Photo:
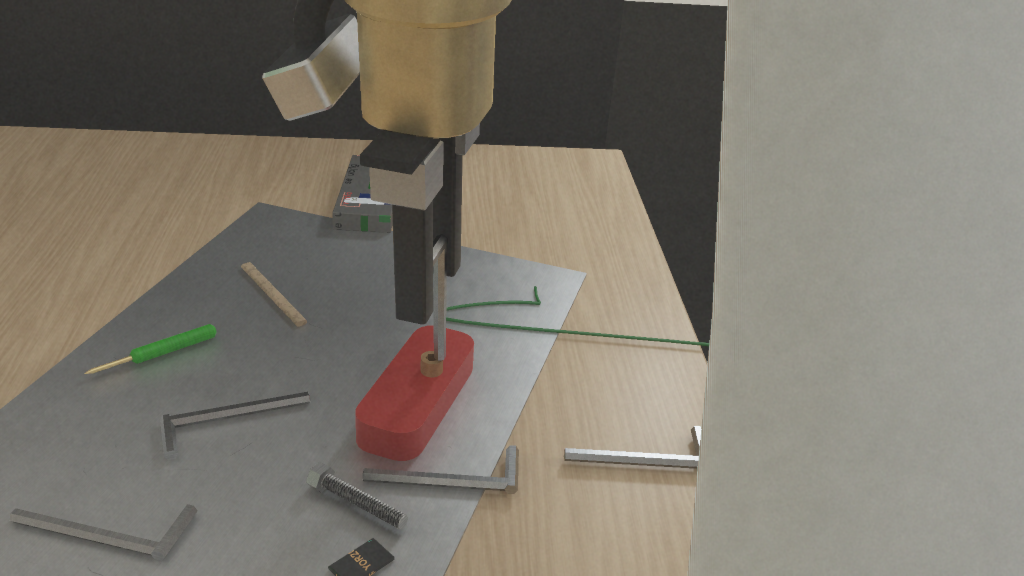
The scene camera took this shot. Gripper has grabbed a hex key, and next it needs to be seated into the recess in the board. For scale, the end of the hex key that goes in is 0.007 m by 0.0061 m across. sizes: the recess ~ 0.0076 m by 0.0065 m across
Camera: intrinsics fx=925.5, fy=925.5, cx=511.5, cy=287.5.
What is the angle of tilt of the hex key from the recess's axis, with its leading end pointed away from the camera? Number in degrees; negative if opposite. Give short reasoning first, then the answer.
Leading end at (439, 357)
50 mm back along its center line: (440, 285)
If it were straight, that would be at (442, 283)
The difference has a component of 2.7 px closer to the camera
At about 0.99 px/mm, that's 2.7 / 0.99 = 2.7 mm
Its rear end leans asin(2.7 / 50) = 3° that way, so its leading end points farther from the camera
So: 3

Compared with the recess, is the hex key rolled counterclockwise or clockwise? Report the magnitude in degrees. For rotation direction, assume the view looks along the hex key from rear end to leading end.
Can't tell exactly from this view: somewhere between 16 degrees clockwise and 16 degrees counterclockwise. A closer look or another angle would help.

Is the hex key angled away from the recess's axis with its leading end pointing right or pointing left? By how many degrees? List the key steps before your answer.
Leading end at (439, 357)
50 mm back along its center line: (440, 285)
If it were straight, that would be at (442, 283)
The difference has a component of 2.5 px left
At about 1.86 px/mm, that's 2.5 / 1.86 = 1.3 mm
Its rear end leans asin(1.3 / 50) = 1° that way, so its leading end points right
So: Right, 1 degree

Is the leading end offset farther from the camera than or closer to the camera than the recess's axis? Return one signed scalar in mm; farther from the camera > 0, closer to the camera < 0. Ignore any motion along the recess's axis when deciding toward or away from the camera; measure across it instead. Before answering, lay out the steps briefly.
Leading end at (439, 357), recess at (432, 357)
Gap along the axis ≈ 1.3 mm
Pushed straight in, it lands at (439, 359)
Its miss has a component of 1.8 px closer to the camera
Scale that way ≈ 1.05 px/mm
Offset = 1.8 / 1.05 = 1.7 mm
So: -1.7
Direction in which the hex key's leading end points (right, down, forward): [-0.05, 0.81, 0.58]
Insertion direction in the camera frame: [-0.07, 0.84, 0.53]
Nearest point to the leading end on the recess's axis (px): (432, 355)
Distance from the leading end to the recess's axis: 4.7 mm
